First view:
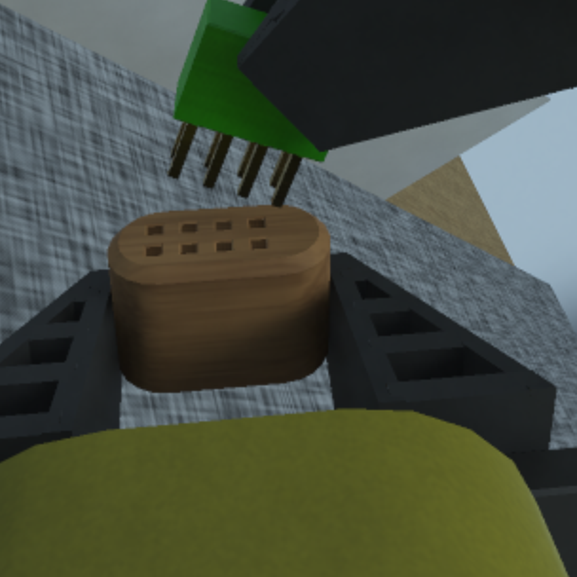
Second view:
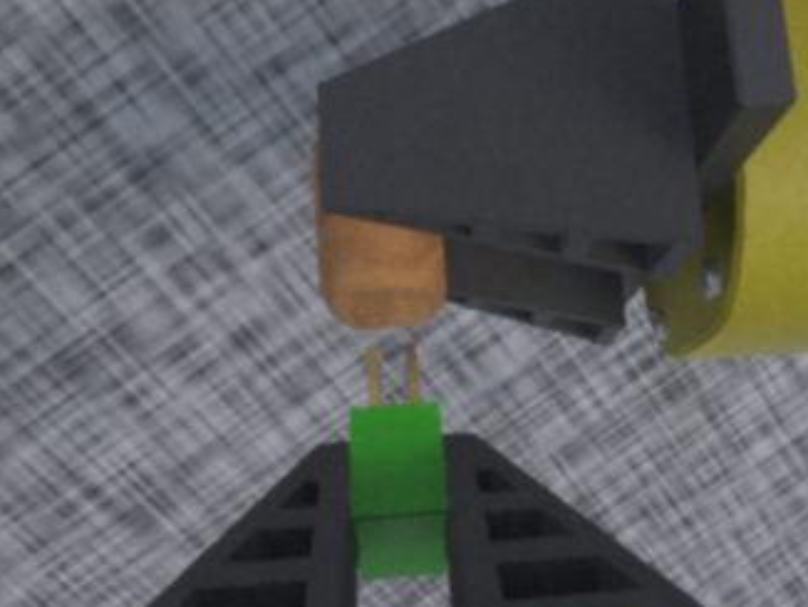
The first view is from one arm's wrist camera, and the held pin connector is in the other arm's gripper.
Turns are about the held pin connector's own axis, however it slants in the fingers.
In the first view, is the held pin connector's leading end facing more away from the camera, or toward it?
away
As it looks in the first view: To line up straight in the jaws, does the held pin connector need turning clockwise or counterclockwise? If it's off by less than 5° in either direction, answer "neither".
neither
